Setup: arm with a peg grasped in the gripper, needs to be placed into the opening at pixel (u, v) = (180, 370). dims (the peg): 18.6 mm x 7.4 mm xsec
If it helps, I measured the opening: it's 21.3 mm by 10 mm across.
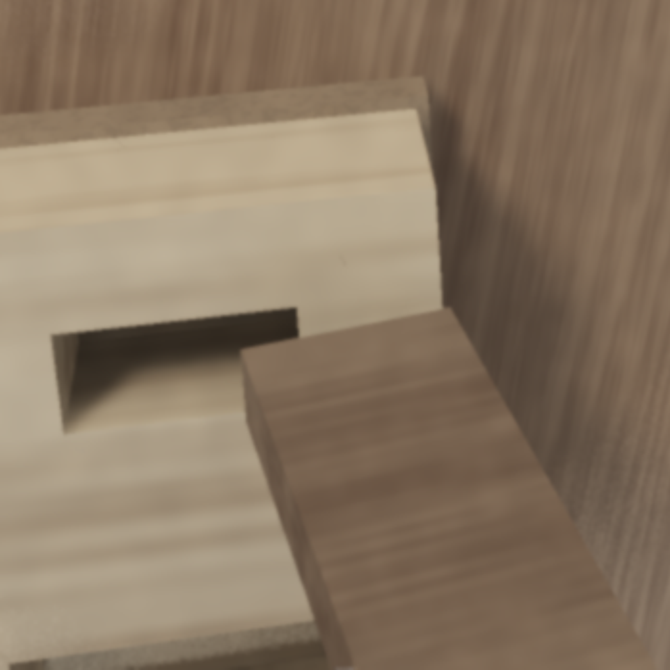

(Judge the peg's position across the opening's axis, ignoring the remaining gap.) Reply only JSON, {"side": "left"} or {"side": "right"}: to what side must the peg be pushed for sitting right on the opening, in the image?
{"side": "left"}
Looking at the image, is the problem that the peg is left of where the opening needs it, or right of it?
It's right of it.
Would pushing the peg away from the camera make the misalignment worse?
No
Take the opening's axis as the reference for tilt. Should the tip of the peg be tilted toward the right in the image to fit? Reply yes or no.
yes
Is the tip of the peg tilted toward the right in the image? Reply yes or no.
no
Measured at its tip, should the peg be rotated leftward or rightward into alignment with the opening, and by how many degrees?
Rightward, 11°
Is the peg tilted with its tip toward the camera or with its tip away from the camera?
It's tilted 4° with its tip toward the camera.
